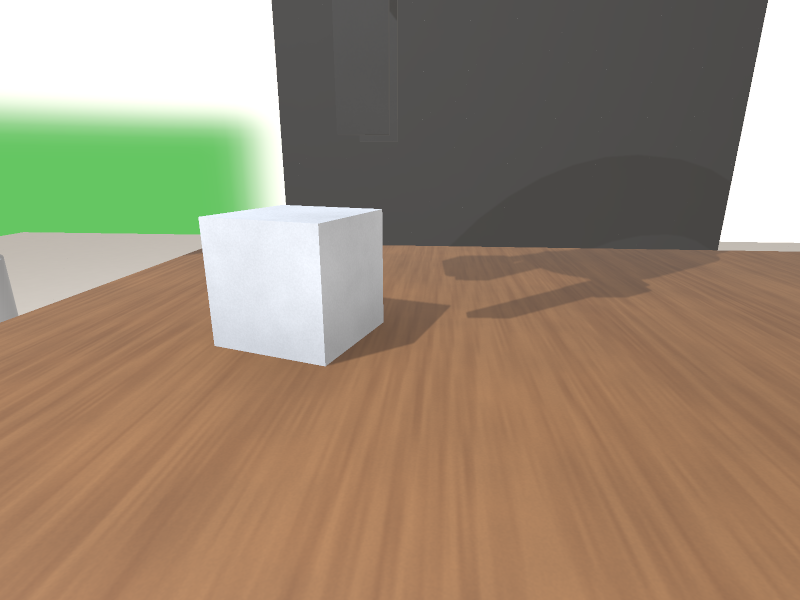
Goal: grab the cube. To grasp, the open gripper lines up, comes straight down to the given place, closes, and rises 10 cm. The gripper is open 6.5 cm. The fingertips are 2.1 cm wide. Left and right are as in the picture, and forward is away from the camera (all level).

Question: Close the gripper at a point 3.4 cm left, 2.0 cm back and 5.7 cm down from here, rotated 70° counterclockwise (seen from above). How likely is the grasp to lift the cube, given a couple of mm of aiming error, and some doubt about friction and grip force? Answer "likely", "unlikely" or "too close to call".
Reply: likely
